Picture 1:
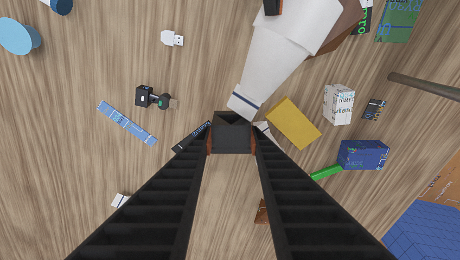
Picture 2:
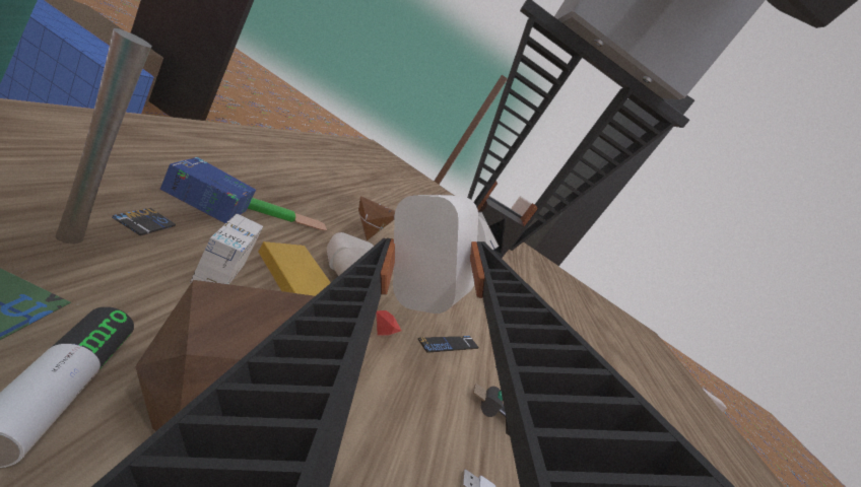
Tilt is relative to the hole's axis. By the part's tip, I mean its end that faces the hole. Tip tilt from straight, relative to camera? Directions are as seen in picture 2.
21° away from the camera.
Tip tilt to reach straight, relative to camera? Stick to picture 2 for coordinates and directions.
21° toward the camera.
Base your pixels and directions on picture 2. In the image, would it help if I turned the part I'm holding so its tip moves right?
No
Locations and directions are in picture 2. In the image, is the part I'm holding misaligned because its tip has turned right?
Yes
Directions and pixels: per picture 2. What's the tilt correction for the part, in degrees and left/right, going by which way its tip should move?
16° left
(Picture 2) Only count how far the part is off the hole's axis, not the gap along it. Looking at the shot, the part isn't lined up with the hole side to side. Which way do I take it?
Right
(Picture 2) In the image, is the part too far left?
Yes
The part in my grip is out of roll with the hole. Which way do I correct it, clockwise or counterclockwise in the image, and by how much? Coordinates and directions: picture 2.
Clockwise, by 33°.
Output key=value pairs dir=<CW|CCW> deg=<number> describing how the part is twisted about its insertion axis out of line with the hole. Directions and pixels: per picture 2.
dir=CCW deg=33
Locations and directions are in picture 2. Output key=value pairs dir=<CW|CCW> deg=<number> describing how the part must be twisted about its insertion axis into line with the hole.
dir=CW deg=33
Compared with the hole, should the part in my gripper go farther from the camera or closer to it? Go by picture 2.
It should go farther from the camera.
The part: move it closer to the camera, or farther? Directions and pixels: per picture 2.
Farther
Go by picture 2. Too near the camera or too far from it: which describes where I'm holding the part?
Too near the camera.
